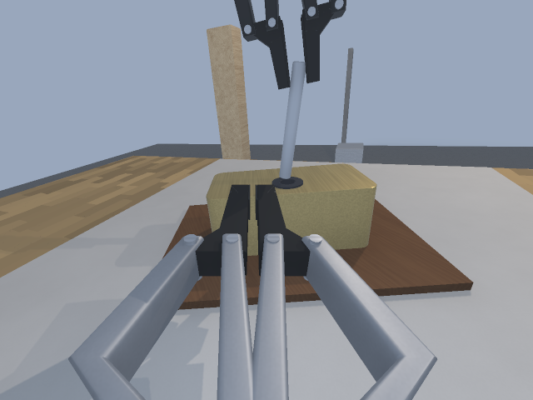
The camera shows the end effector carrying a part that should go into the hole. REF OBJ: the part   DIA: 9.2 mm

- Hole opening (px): (287, 181)
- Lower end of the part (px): (284, 177)
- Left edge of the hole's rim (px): (279, 181)
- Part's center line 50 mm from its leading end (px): (293, 111)
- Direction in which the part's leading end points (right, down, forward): [-0.06, 0.90, 0.44]

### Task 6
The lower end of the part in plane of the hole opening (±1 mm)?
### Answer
Yes
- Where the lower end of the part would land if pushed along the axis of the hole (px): (284, 177)

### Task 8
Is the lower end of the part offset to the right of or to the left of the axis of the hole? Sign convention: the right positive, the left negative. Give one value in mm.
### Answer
-2

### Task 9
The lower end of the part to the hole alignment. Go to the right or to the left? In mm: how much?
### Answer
Right, 2 mm

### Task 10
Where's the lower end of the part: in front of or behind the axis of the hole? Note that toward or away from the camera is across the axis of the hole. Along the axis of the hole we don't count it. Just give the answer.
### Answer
Behind

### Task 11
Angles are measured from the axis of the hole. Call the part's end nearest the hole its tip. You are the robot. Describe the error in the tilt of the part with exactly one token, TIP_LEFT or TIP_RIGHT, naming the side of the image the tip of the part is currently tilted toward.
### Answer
TIP_LEFT

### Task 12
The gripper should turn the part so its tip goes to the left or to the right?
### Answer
So the tip goes to the right.

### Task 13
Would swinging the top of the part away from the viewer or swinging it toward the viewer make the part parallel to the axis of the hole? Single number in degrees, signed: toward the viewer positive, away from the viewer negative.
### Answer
-1
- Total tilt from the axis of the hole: 8°
